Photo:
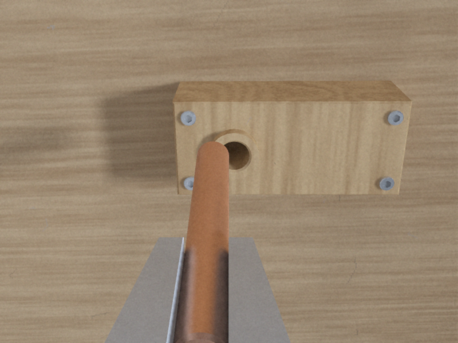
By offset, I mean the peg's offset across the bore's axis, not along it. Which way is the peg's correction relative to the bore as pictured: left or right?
Right
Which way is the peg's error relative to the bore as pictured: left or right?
Left
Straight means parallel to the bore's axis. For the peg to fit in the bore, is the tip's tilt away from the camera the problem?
No
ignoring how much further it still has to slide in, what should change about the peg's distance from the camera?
make it farther
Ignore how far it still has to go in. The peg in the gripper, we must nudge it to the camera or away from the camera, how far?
Away from the camera, 9 mm.
